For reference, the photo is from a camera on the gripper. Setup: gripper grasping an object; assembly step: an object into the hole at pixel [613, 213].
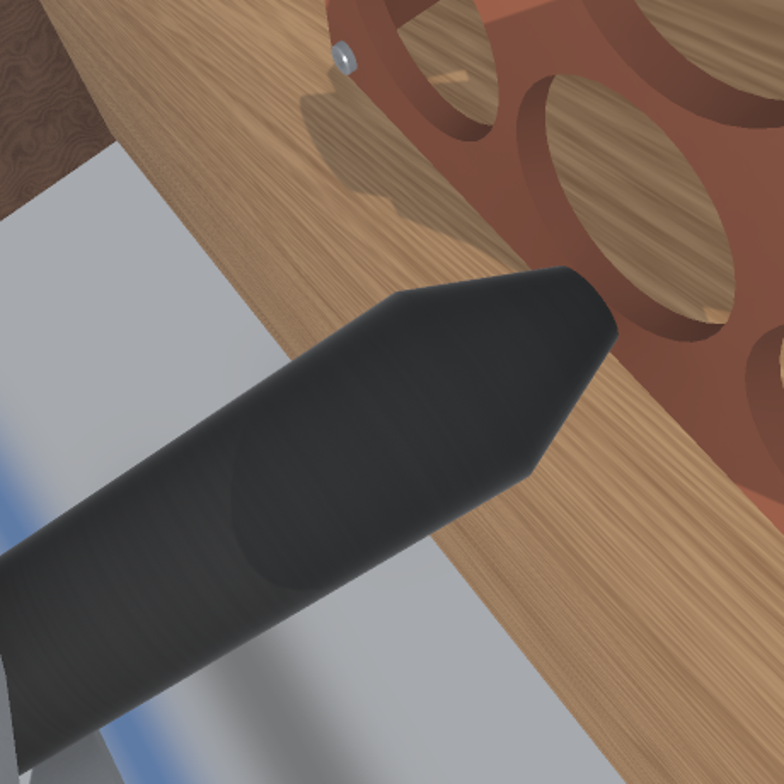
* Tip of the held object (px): (585, 304)
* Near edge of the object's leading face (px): (601, 296)
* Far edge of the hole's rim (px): (560, 250)
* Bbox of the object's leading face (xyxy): [555, 265, 618, 341]
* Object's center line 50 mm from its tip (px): (252, 513)
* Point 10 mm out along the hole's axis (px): (531, 262)
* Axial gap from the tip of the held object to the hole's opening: 2.1 mm
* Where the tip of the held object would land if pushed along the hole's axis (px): (601, 294)
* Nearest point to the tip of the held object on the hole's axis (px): (595, 223)

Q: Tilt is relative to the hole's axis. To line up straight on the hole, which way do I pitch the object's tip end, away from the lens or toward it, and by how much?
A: Away from the lens, 4°

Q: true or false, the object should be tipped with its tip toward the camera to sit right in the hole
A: false

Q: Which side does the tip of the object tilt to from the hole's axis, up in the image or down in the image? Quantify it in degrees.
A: Up, 2°

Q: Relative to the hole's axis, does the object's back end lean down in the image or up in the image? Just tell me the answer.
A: Down

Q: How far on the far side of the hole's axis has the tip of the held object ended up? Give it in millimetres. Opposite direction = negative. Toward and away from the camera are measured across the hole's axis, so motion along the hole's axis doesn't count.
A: +14.7

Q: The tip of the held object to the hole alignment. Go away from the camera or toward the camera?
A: Toward
